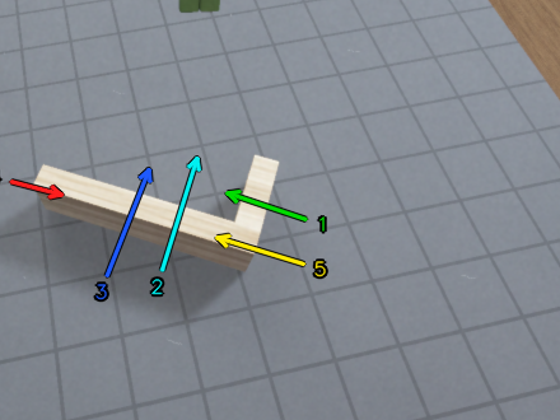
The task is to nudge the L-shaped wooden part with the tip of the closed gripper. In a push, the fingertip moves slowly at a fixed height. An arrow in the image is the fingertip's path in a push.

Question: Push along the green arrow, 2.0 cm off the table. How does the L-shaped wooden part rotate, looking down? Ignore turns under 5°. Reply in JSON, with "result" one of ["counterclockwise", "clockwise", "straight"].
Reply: {"result": "counterclockwise"}

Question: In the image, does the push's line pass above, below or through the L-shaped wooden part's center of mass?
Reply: Above it

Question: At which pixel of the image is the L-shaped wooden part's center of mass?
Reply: (173, 214)
